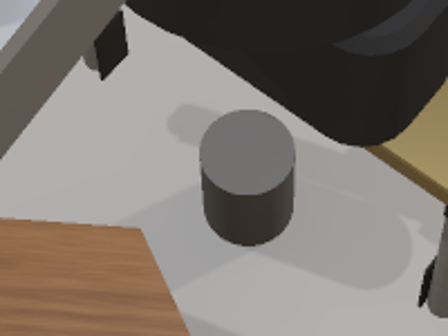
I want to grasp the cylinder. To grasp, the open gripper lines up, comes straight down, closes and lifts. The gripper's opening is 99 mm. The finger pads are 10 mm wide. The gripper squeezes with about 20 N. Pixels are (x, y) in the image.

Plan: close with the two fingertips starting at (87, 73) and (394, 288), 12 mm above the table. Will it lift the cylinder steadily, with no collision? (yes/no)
yes
